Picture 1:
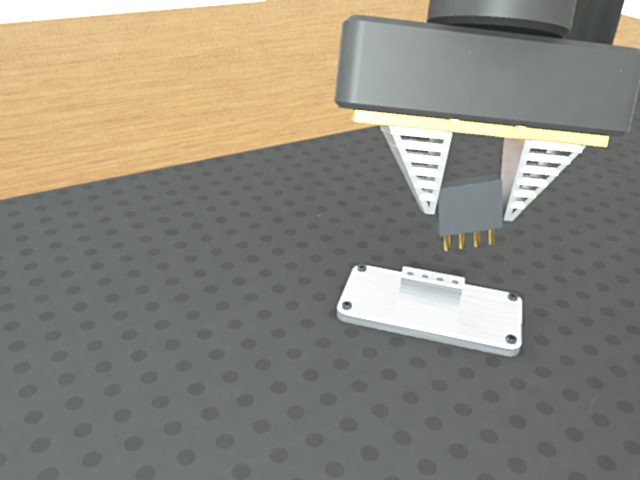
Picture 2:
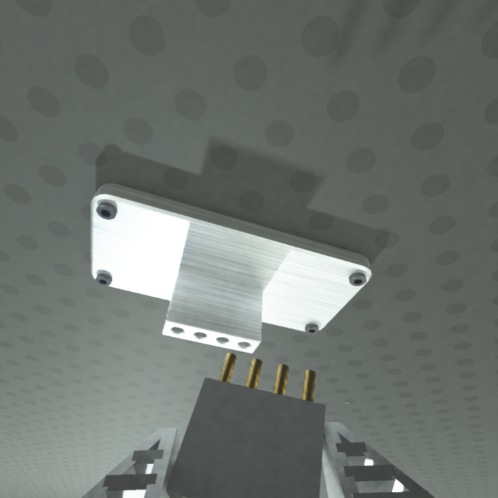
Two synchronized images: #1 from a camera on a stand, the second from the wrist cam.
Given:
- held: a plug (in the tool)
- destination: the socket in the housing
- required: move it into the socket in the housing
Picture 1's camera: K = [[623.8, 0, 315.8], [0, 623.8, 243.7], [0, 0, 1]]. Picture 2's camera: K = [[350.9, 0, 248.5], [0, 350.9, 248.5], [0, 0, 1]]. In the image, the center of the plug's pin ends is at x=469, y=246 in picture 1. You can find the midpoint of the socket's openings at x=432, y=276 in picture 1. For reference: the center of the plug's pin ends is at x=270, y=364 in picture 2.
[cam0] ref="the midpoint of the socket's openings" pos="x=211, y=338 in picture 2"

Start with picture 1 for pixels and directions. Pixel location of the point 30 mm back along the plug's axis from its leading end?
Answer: x=467, y=195

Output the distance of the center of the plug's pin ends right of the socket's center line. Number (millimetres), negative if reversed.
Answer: 16

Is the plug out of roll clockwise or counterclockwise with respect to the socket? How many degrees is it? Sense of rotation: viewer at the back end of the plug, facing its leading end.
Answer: counterclockwise, 19°

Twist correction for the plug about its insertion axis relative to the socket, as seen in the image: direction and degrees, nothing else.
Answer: clockwise 19°

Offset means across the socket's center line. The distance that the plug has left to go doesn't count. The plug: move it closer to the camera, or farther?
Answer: Closer

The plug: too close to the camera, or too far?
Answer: Too far

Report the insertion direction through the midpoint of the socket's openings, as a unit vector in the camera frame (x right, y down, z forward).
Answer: [-0.03, 0.84, 0.54]

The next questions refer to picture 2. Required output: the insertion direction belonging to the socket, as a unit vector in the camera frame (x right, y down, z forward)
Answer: [0.06, -0.73, 0.68]

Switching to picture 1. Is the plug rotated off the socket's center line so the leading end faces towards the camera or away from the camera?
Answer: towards

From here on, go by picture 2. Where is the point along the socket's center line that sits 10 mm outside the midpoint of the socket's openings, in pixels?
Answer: x=207, y=365

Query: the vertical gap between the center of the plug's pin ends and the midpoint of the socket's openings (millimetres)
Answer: 13 mm

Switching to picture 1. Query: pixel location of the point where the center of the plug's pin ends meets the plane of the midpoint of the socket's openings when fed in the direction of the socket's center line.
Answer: x=465, y=266

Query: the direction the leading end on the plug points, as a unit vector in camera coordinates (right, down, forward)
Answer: [0.14, 0.88, 0.46]

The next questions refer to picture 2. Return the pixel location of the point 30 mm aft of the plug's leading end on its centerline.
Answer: x=246, y=475

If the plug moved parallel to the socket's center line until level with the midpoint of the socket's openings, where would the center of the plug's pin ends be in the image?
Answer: x=271, y=326

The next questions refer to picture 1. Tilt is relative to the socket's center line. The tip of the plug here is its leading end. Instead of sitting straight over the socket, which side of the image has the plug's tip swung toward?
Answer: Right

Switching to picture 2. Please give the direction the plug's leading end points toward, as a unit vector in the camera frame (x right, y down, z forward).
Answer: [0.23, -0.64, 0.74]

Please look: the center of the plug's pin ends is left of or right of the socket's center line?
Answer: right

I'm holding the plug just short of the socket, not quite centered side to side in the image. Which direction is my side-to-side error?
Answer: Rightward.
